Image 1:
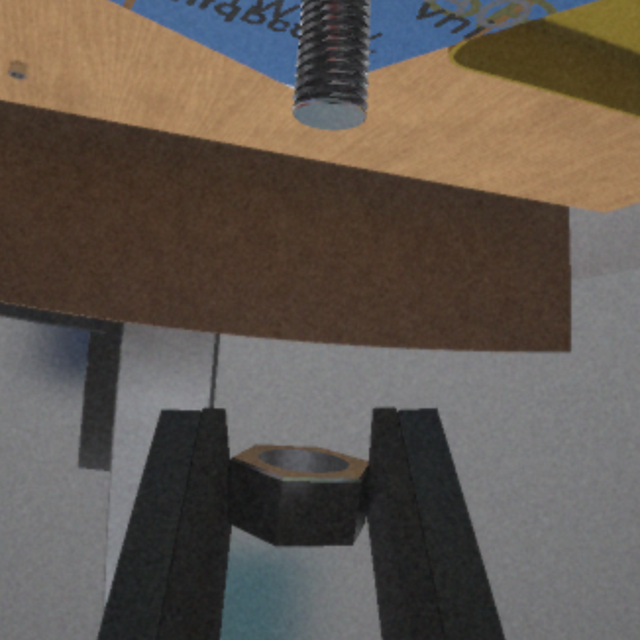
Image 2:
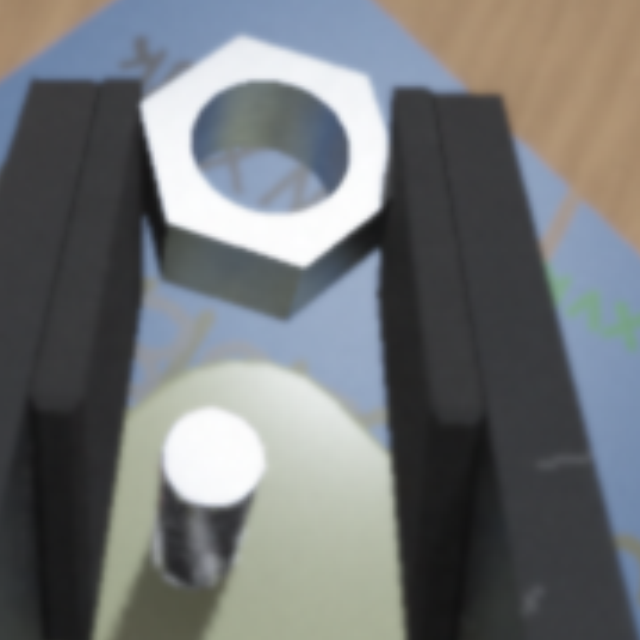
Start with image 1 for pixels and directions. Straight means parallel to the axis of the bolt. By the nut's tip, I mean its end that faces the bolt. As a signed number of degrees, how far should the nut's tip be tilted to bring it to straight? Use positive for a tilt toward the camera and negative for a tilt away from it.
-5°
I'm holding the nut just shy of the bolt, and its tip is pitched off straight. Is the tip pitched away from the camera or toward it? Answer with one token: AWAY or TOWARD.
TOWARD
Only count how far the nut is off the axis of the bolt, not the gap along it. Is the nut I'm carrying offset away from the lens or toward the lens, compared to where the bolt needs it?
It's offset away from the lens.
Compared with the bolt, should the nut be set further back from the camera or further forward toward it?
Further forward
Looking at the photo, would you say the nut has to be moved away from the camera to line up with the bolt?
No
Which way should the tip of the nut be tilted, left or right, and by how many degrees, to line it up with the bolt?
Left, 2 degrees
